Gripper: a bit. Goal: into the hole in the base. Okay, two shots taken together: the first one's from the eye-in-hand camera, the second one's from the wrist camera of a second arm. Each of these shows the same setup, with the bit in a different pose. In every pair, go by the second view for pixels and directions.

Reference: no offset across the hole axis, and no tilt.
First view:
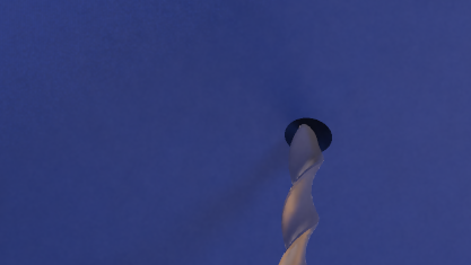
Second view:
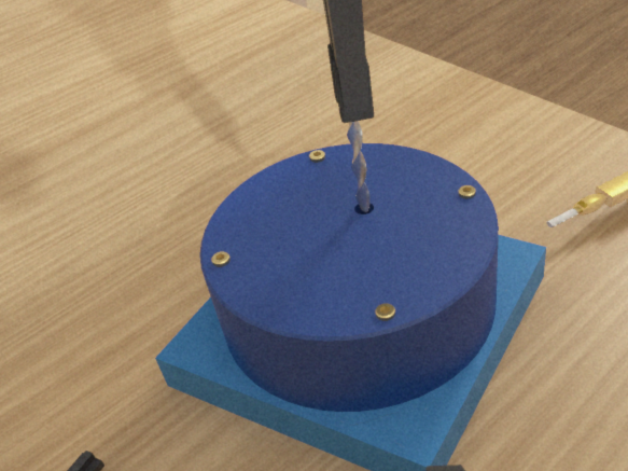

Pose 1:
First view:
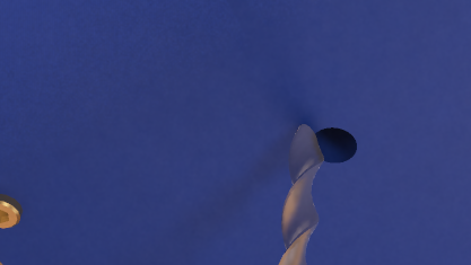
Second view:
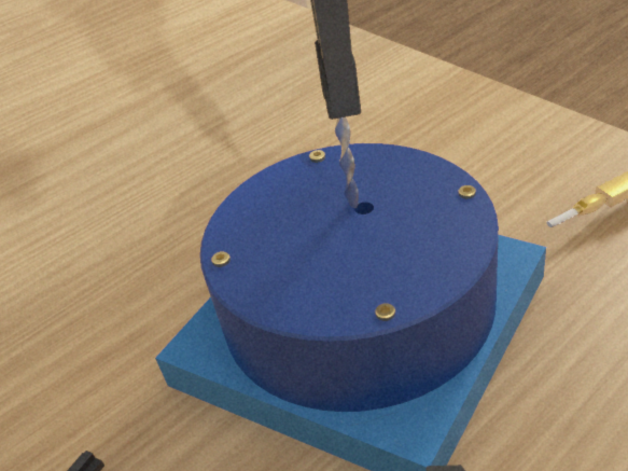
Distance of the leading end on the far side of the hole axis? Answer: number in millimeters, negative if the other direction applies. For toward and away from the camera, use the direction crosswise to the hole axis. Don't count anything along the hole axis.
2.1
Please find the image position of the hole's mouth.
x=364, y=208

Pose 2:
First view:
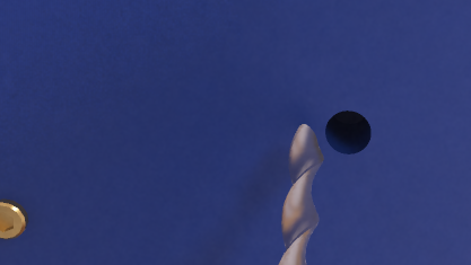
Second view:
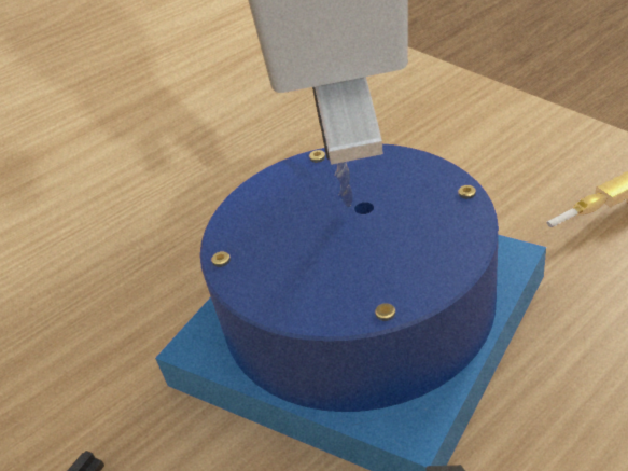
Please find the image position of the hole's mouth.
x=364, y=208

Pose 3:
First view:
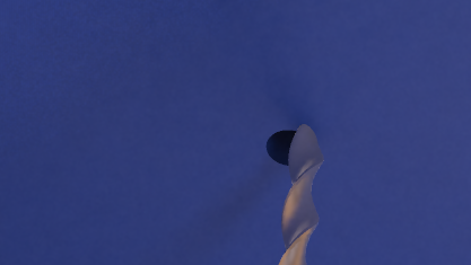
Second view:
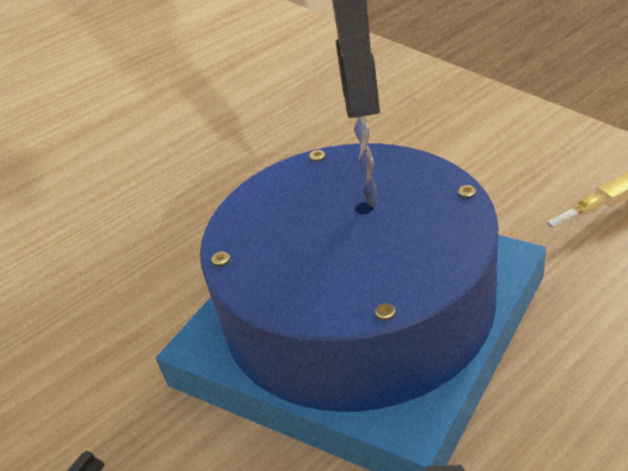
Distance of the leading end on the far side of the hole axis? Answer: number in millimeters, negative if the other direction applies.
2.7
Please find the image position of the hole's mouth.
x=364, y=208

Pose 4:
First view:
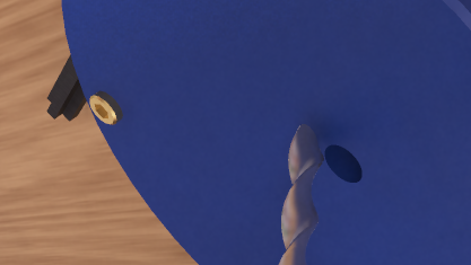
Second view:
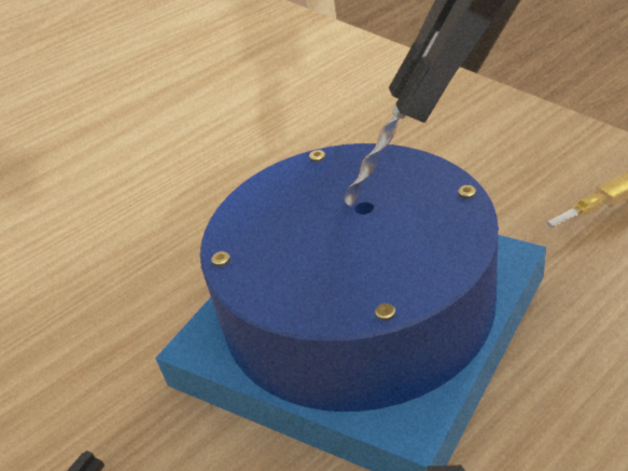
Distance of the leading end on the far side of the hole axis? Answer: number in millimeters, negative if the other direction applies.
3.6
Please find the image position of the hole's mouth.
x=364, y=208
